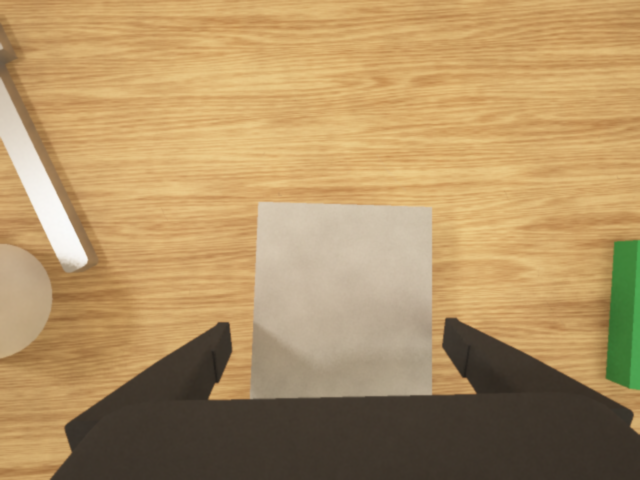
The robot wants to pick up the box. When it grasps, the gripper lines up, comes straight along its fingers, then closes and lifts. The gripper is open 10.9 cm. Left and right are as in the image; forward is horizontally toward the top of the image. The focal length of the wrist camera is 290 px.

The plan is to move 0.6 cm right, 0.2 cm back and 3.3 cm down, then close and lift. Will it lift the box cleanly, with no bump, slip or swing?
Yes

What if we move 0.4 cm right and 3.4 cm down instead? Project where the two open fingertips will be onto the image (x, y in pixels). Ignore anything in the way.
(252, 322) and (425, 319)

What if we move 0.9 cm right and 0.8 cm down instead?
(253, 332) and (453, 328)

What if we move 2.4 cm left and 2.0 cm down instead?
(200, 327) and (387, 324)

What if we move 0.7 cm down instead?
(236, 333) and (438, 329)

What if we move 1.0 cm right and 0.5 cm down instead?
(253, 333) and (457, 329)
